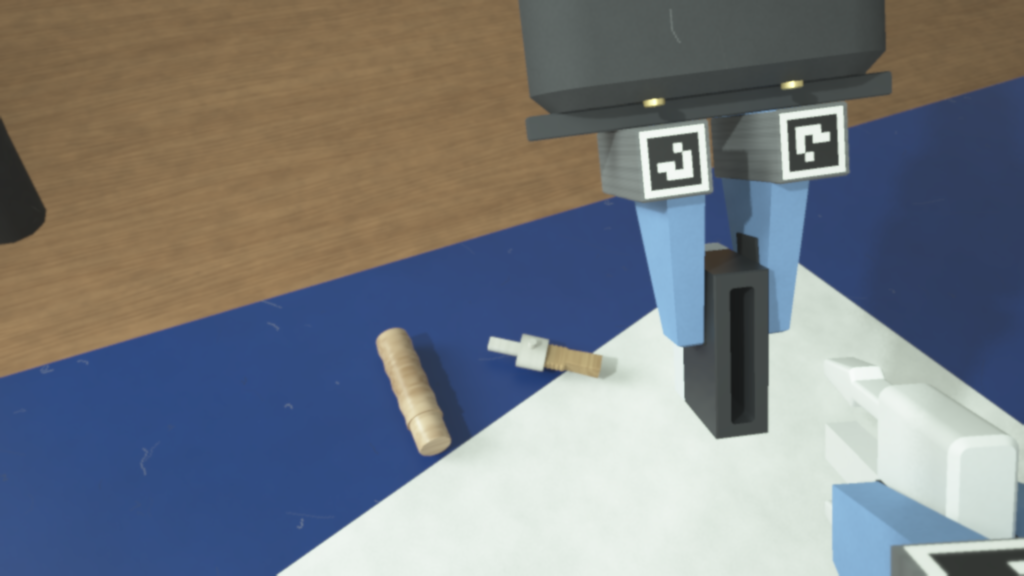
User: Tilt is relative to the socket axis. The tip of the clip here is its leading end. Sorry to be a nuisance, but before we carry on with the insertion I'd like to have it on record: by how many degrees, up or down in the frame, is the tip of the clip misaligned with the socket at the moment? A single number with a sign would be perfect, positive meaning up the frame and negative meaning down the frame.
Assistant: -2.6°
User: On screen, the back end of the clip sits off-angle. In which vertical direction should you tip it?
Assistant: Down
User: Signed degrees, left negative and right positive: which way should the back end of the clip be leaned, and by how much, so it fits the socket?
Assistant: +7.9°
